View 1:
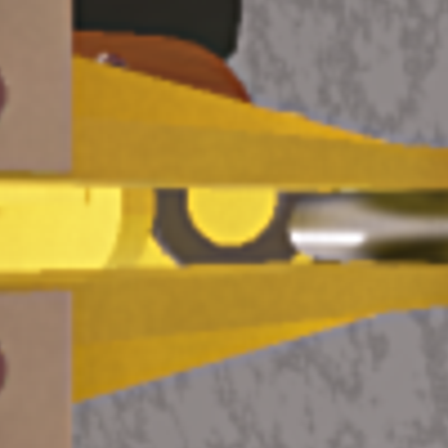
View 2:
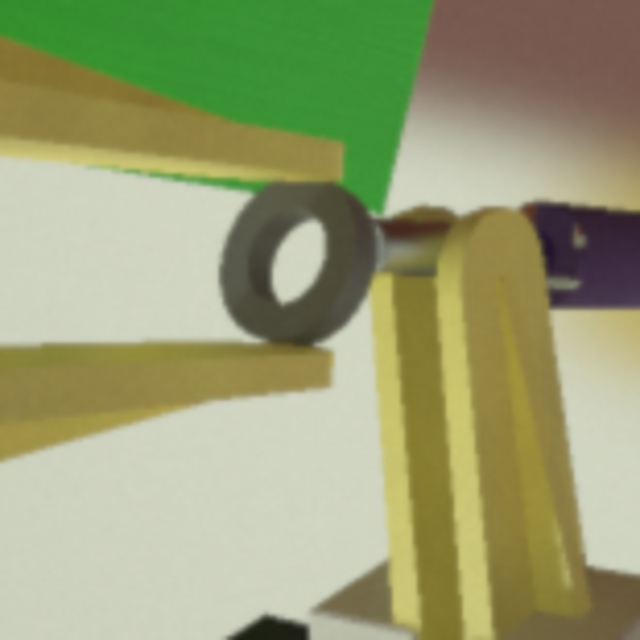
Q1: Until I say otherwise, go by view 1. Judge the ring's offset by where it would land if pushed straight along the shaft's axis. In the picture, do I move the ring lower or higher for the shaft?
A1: Move it lower in the picture.

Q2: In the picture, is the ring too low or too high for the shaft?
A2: It's too high in the picture.

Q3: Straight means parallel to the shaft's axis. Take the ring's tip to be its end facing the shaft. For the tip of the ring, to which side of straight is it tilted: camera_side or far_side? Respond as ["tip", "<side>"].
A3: ["tip", "camera_side"]

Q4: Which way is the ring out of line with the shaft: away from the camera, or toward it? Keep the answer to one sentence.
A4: It is out of line toward the camera.
